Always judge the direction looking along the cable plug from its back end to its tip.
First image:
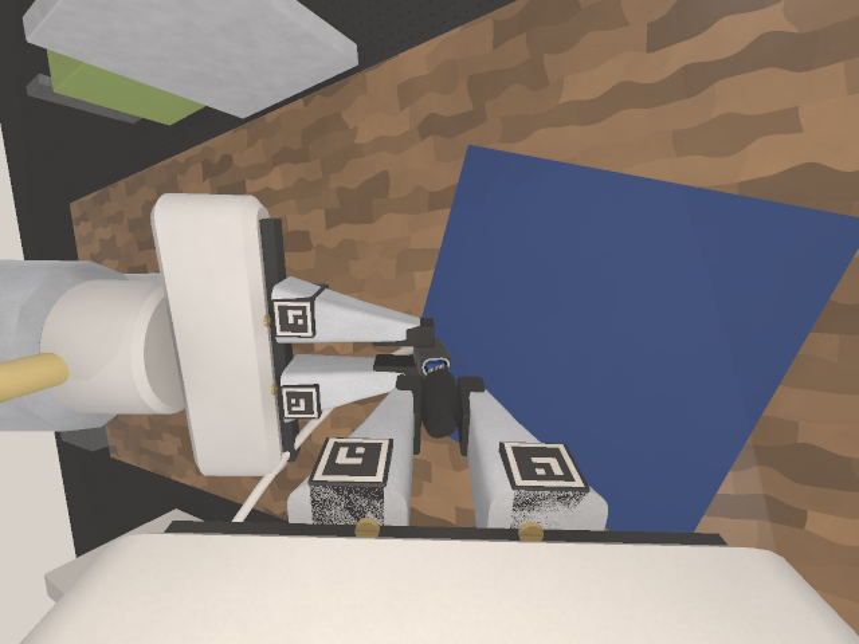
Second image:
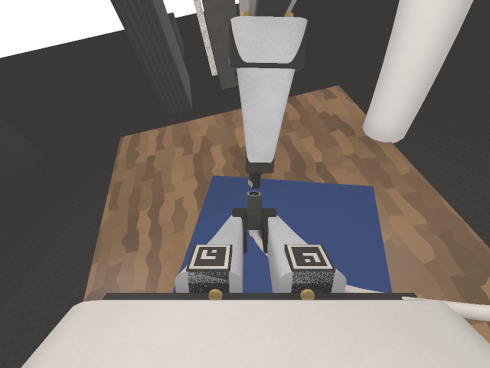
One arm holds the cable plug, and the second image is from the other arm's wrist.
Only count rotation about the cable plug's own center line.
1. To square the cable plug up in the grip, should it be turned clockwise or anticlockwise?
Clockwise
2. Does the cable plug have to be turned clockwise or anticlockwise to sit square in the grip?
Clockwise
